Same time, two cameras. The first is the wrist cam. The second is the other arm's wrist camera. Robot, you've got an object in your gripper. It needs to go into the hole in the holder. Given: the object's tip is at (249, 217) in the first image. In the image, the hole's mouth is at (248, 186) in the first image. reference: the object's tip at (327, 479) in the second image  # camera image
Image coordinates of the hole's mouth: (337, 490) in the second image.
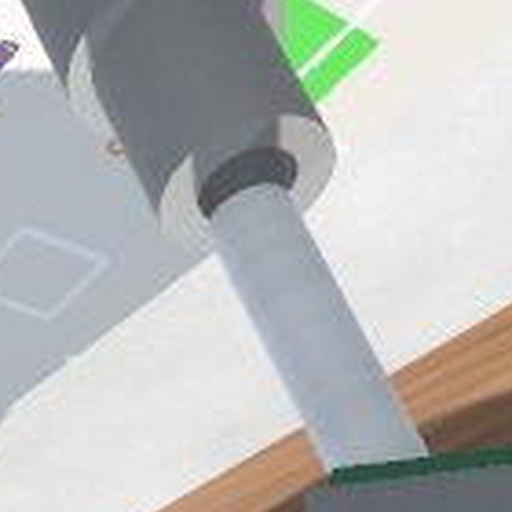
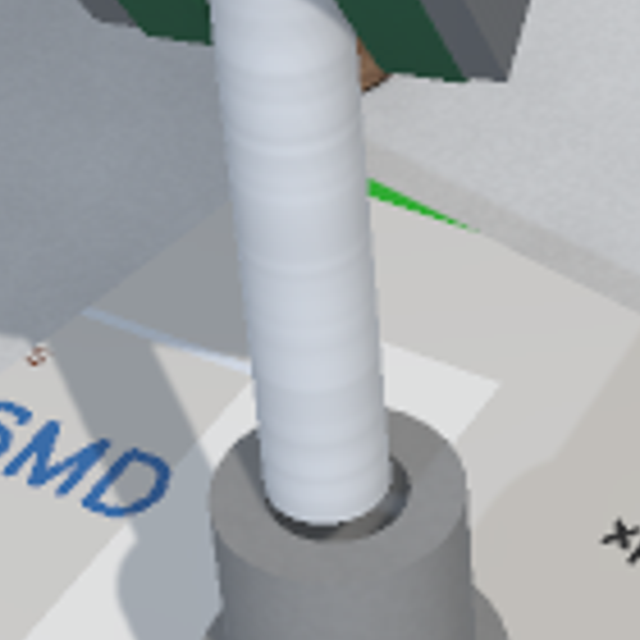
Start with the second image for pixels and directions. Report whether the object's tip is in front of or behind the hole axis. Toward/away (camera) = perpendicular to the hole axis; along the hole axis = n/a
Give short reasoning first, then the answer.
The second image: leading end at (327, 479), hole at (337, 490)
The first image: leading end at (249, 217), hole at (248, 186)
Let g be the gap along the axis, d the offset away from the second image's camera, and s the offset to the right in the second image
s ≈ -0.5 mm
In the second image it looks 0.7 mm out along the axis: 0.72 g + 0.7 d = 0.7
In the first image it looks 2.1 mm out along the axis: 0.81 g - 0.5 d + 0.3 s = 2.1
Solving: g = 2.1 mm, d = -1.1 mm
Answer: in front

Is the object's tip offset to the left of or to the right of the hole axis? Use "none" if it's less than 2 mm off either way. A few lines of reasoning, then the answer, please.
Leading end at (327, 479), hole at (337, 490)
Gap along the axis ≈ 2.1 mm
Pushed straight in, it lands at (330, 505)
Its miss has a component of 8.9 px to the left
Scale that way ≈ 17.96 px/mm
Offset = 8.9 / 17.96 = 0.5 mm
Answer: none
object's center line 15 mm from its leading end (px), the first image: (329, 370)
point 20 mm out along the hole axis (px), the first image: (355, 390)
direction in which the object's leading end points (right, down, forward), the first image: [-0.39, -0.83, 0.40]
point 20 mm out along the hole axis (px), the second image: (311, 214)
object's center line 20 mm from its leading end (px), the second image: (300, 198)
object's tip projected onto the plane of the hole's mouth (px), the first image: (239, 197)

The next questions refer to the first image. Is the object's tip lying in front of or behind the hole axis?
behind
